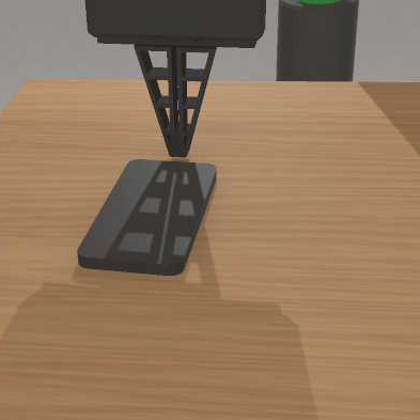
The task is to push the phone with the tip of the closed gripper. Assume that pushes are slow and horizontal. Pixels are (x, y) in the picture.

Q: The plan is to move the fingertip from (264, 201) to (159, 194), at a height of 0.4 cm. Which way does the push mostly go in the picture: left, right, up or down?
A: left

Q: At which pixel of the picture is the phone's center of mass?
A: (152, 211)

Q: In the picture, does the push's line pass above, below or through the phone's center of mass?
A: Above it

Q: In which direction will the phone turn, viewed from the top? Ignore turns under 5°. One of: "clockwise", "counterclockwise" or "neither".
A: counterclockwise
